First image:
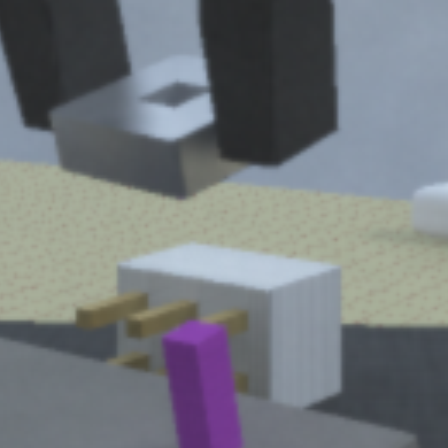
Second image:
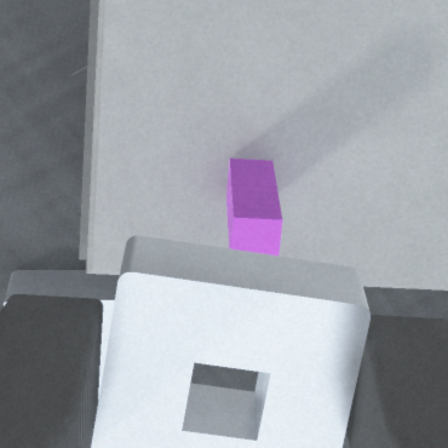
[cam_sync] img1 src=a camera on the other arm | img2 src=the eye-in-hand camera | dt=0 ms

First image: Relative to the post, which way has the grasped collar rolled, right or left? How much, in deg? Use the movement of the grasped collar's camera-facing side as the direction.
5° left
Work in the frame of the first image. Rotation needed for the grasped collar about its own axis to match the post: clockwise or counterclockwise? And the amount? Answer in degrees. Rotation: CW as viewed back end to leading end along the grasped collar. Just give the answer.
5° counterclockwise
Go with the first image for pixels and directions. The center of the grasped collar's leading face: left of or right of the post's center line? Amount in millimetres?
2 mm right
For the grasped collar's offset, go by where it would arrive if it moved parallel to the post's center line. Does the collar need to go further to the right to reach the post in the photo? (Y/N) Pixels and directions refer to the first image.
N
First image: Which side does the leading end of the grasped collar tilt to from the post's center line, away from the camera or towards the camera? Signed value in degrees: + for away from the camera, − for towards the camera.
3
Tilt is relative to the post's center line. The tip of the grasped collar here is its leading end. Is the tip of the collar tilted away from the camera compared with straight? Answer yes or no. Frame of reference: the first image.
yes
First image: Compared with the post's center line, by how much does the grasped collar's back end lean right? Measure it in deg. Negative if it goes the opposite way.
-1
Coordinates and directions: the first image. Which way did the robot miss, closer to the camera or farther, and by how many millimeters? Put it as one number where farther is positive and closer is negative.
-4 mm
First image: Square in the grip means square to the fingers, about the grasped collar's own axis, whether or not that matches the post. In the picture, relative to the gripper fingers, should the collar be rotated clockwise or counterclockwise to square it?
It should be rotated counterclockwise.
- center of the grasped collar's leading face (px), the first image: (185, 152)
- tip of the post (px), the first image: (193, 331)
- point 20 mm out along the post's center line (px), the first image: (172, 191)
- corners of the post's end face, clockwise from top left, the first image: (161, 337), (191, 319), (225, 326), (195, 344)
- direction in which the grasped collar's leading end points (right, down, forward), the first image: [0.12, 0.93, 0.34]
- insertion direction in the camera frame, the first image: [0.12, 0.95, 0.29]
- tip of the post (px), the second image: (256, 240)
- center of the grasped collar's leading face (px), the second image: (225, 355)
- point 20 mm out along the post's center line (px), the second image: (265, 331)
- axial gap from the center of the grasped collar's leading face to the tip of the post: 26 mm
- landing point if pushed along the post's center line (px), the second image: (220, 230)
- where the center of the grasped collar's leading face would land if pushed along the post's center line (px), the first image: (213, 341)
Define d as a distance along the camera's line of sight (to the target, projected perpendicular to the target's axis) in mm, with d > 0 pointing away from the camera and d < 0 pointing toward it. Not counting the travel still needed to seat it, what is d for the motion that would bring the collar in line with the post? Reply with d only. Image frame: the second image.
2
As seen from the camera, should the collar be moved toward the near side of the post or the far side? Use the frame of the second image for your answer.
far
